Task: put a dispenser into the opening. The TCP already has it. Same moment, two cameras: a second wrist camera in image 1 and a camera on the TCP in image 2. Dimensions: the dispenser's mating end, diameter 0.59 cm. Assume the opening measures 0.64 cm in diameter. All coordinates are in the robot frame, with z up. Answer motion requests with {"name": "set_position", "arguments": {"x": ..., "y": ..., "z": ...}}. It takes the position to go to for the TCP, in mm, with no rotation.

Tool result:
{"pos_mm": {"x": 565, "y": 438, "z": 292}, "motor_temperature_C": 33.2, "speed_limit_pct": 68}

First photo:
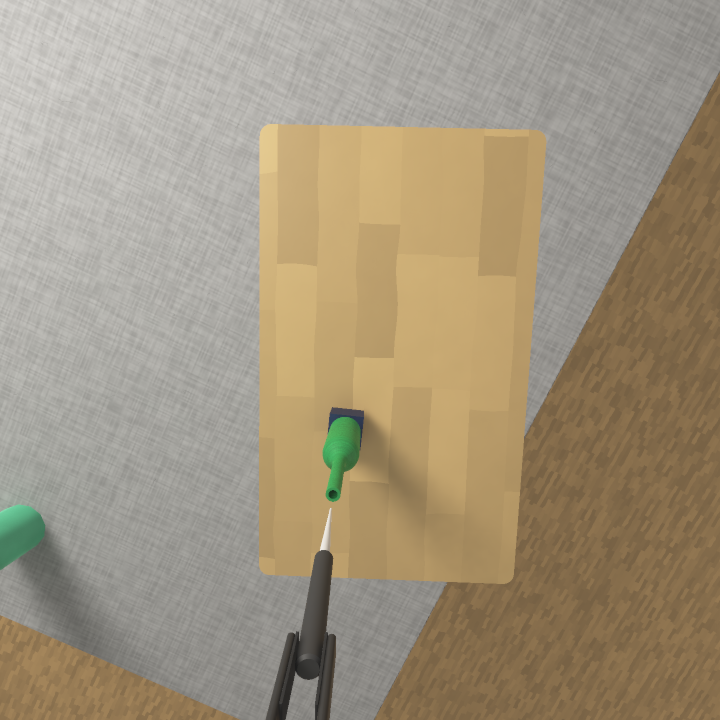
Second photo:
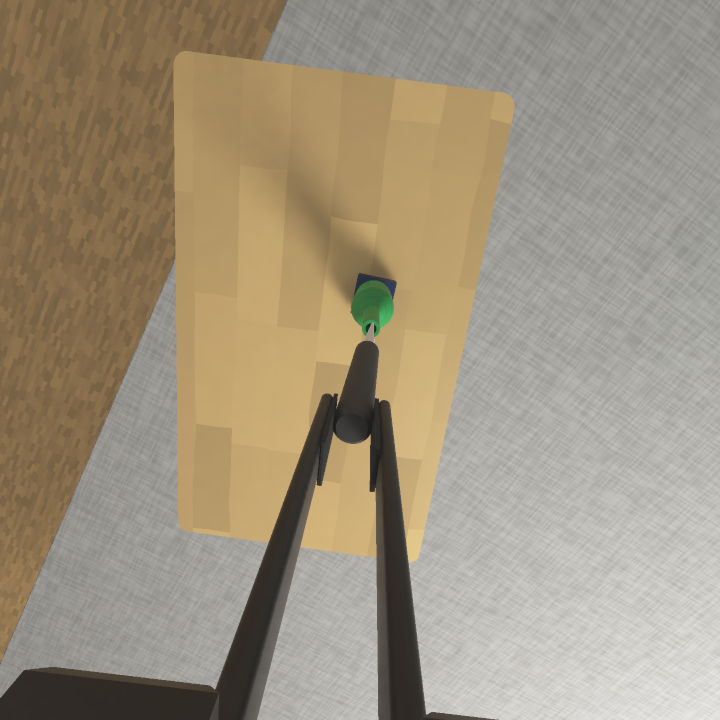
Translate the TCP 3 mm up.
{"name": "set_position", "arguments": {"x": 565, "y": 438, "z": 295}}
